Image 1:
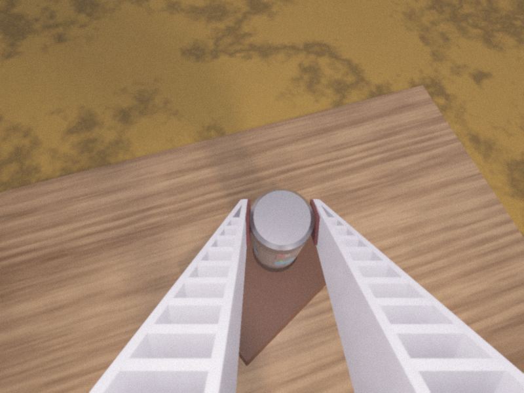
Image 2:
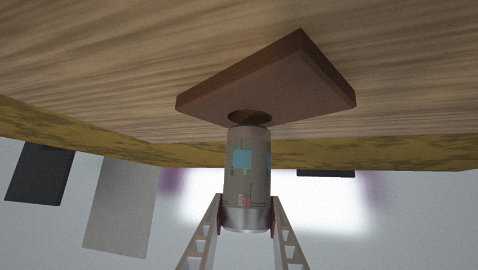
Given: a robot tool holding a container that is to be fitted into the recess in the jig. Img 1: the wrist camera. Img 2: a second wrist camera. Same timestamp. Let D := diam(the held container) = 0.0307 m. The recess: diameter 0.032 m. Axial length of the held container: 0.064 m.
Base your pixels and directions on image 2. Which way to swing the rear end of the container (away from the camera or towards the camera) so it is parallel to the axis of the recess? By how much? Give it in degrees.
0 degrees
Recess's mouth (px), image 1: (275, 249)
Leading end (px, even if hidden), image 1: (275, 245)
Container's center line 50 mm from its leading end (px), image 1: (280, 224)
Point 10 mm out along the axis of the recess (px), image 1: (276, 245)
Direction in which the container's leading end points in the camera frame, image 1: [0.00, 0.37, 0.93]
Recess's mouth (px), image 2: (249, 118)
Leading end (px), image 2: (249, 130)
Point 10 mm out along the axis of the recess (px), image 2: (249, 131)
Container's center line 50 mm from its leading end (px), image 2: (246, 205)
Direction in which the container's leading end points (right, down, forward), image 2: [0.05, -0.95, 0.30]
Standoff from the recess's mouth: 8.8 mm
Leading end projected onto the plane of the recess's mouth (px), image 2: (249, 118)
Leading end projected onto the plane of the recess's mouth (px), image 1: (275, 248)
